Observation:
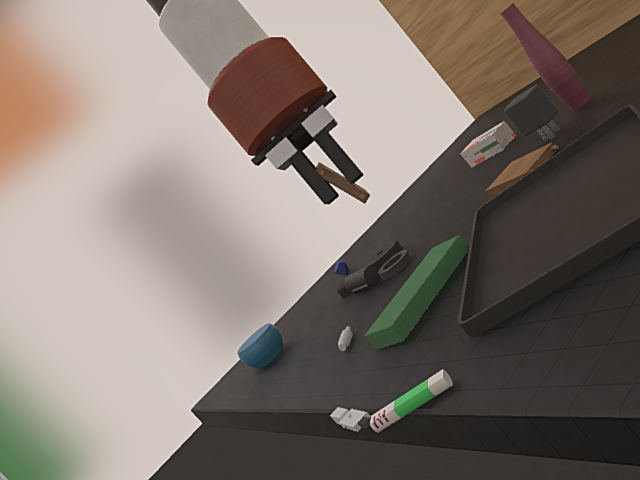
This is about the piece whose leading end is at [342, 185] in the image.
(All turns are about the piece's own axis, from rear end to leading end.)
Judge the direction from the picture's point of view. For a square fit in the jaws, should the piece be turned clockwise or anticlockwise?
Clockwise
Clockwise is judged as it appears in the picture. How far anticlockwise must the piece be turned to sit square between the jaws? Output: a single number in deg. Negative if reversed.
-19
